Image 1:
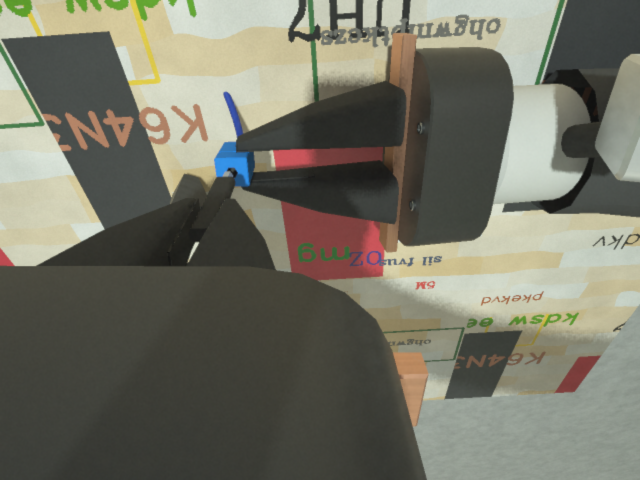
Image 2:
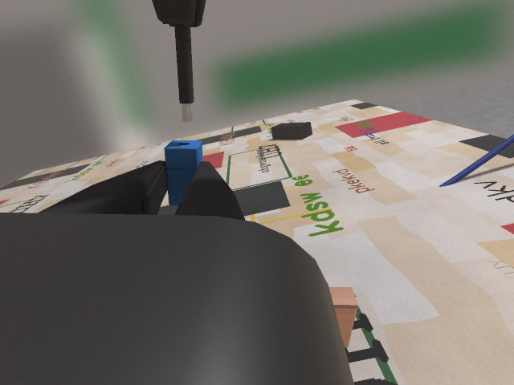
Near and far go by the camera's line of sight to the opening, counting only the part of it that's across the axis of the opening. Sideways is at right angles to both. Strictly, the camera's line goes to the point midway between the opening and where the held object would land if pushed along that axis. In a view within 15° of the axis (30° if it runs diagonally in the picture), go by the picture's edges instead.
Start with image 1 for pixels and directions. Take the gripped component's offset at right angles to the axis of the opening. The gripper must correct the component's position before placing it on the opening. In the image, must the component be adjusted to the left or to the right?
To the right

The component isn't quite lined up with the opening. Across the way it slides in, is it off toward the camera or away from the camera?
toward

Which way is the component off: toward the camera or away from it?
Toward the camera, 1.9 mm.
